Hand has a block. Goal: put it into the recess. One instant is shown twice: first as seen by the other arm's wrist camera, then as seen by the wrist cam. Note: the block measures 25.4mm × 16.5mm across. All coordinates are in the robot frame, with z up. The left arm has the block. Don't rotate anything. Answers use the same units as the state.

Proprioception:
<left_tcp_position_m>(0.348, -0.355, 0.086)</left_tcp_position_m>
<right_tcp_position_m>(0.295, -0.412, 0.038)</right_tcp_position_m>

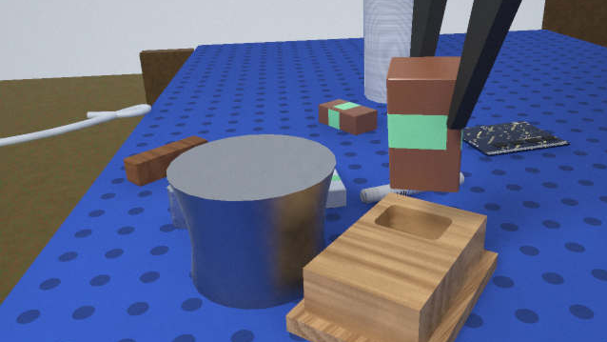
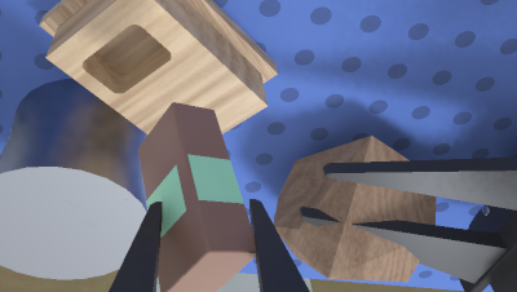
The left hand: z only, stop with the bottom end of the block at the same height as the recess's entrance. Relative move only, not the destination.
(0.000, 0.000, -0.030)

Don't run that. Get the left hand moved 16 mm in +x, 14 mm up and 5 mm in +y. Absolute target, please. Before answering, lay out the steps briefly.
Now at (0.348, -0.355, 0.086)
Move by (0.016, 0.005, 0.014)
x: 0.348 + 0.016 = 0.364
y: -0.355 + 0.005 = -0.350
z: 0.086 + 0.014 = 0.100
Answer: (0.364, -0.350, 0.100)
